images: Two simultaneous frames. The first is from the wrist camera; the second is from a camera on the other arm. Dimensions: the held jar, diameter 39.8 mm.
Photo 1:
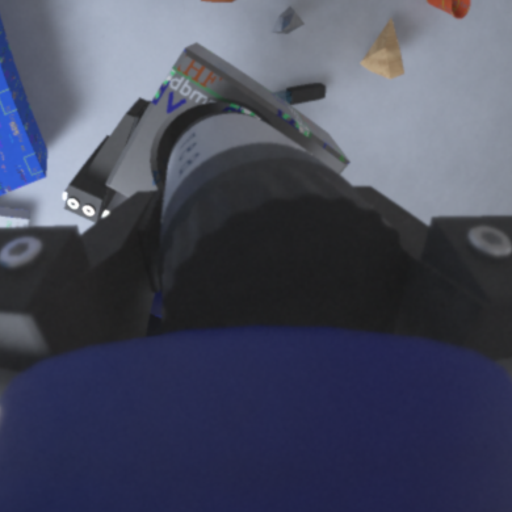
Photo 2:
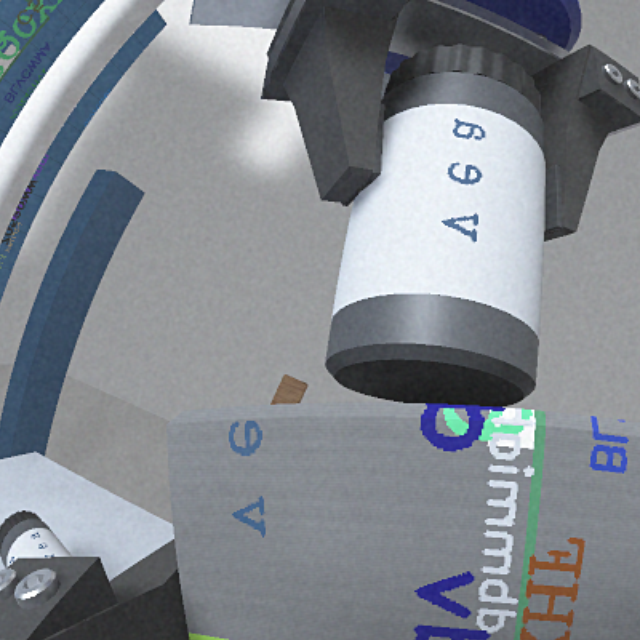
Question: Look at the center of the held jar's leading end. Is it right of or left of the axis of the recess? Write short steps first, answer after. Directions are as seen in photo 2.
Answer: Leading end at x=429, y=388, recess at x=410, y=407
Gap along the axis ≈ 4.0 mm
Pushed straight in, it lands at x=428, y=408
Its miss has a component of 17.7 px right
Scale that way ≈ 5.33 px/mm
Offset = 17.7 / 5.33 = 3.3 mm
Final answer: Right

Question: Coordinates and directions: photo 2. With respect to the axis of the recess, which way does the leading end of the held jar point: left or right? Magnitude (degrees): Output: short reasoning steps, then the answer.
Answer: Leading end at x=429, y=388
50 mm back along its center line: x=452, y=183
If it were straight, that would be at x=437, y=160
The difference has a component of 17.2 px right
At about 4.81 px/mm, that's 17.2 / 4.81 = 3.6 mm
Its tail end leans asin(3.6 / 50) = 4° that way, so its leading end points left
Final answer: Left, 4°

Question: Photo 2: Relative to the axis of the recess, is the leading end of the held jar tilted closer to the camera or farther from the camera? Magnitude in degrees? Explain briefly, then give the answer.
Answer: Leading end at x=429, y=388
50 mm back along its center line: x=452, y=183
If it were straight, that would be at x=437, y=160
The difference has a component of 18.3 px farther from the camera
At about 2.18 px/mm, that's 18.3 / 2.18 = 8.4 mm
Its tail end leans asin(8.4 / 50) = 10° that way, so its leading end points closer to the camera
Final answer: Closer, 10°
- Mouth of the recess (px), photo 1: x=216, y=164
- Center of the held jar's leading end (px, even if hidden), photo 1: x=227, y=168
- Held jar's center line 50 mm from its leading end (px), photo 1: x=254, y=228
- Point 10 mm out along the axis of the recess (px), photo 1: x=215, y=175
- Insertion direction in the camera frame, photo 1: [-0.04, -0.52, 0.85]
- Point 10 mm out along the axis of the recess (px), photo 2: x=412, y=355
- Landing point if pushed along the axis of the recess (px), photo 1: x=227, y=164

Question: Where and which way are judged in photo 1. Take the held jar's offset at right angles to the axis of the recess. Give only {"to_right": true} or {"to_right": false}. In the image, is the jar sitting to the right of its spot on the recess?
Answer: {"to_right": true}
